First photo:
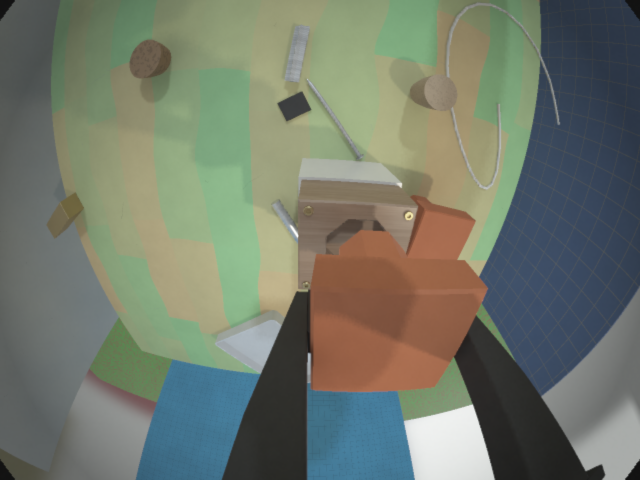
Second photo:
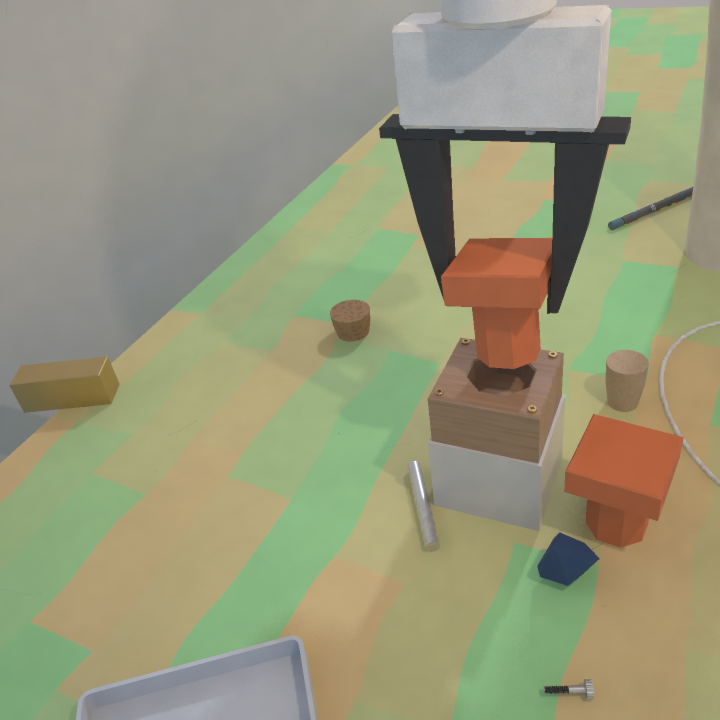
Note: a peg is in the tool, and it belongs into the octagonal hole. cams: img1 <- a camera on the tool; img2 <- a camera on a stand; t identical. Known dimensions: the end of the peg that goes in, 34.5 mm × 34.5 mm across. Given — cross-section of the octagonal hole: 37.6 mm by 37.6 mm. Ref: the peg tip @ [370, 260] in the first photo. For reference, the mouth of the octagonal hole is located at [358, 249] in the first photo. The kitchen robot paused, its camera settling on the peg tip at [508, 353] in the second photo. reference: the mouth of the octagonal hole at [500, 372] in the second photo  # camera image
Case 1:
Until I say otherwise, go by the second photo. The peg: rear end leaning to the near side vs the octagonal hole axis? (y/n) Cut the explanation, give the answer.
No
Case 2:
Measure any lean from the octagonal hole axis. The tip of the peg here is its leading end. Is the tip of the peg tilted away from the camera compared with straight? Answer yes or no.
no
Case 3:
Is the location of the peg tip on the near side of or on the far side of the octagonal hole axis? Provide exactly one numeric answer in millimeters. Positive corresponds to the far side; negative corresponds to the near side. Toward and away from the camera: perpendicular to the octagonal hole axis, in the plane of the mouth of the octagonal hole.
1.3
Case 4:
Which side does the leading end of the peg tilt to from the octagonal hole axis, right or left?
Right
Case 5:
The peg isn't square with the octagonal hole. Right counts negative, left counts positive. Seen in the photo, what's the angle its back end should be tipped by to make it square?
-3°
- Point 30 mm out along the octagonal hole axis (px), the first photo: [367, 284]
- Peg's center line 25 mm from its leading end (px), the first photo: [377, 288]
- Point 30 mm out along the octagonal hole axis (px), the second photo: [500, 332]
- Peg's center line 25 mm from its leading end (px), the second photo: [505, 315]
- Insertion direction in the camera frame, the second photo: [0.13, 0.79, 0.60]
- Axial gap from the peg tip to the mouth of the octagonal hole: 14.0 mm
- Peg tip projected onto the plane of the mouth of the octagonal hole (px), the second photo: [509, 371]
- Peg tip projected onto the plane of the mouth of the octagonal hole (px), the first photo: [366, 246]
